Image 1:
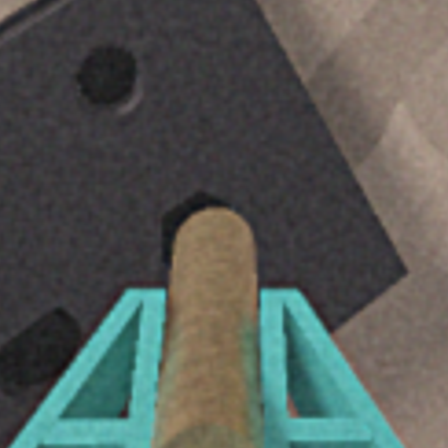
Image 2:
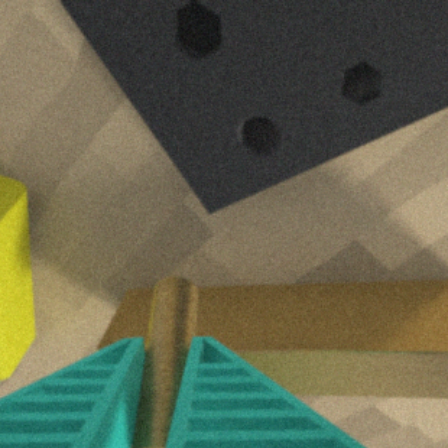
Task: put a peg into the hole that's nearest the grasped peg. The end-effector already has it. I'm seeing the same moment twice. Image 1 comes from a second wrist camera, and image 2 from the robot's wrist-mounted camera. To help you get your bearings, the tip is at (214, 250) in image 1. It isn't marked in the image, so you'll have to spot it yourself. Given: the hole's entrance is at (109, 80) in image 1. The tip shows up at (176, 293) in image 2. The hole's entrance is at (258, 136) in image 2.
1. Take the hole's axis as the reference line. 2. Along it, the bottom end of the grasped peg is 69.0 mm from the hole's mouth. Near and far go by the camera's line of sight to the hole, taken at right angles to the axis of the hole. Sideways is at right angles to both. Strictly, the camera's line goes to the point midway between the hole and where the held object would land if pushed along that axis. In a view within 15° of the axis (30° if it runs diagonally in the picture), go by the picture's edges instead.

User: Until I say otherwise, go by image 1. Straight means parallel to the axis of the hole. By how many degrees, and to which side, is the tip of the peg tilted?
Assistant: 11° to the right

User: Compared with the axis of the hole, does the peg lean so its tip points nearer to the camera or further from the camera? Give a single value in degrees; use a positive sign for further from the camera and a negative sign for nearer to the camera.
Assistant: 5

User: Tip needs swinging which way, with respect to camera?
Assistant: Toward the camera.
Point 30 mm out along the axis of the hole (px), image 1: (132, 138)
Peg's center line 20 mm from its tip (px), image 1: (211, 345)
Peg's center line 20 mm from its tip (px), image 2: (168, 367)
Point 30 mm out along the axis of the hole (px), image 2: (236, 192)
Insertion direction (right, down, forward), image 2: [0.21, -0.70, 0.69]
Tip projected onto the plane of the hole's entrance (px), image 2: (244, 135)
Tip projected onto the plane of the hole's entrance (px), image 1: (133, 78)
